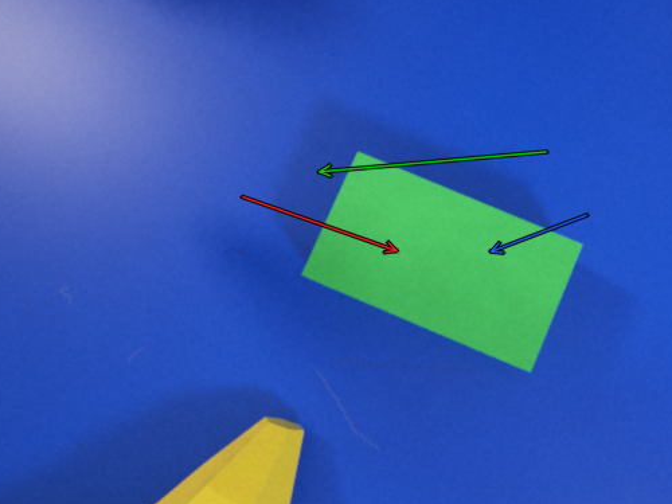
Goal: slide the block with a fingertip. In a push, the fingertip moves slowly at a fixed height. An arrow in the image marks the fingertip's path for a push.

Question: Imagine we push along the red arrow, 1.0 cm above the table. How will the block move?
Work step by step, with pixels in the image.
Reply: The push goes from [242, 196] to [396, 250].
In the image, it goes mostly right.
The center of mass is at [444, 265].
The push's line passes through the center of mass.
Pushing right, through the center of mass, slides it with almost no turn.
Answer: It slides along with almost no turn.
